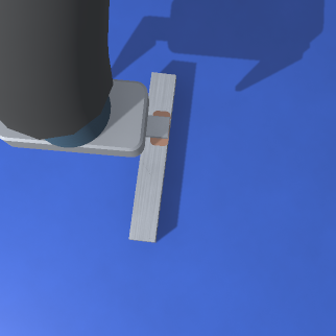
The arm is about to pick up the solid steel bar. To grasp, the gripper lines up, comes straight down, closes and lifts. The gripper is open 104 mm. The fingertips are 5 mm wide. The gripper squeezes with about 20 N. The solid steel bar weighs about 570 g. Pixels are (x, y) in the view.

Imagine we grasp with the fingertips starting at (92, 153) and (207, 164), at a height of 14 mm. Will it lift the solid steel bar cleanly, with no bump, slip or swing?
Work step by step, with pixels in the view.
Way in: clear.
The fingers overlap it by 8 mm from their tips.
Width at the pads: 22 mm
Once gripped, the pads press on it head-on.
Weight: about 570 g
Center of mass: (153, 156), 4 mm horizontally from the middle of where it's gripped
The pads can hold that.
Answer: Yes
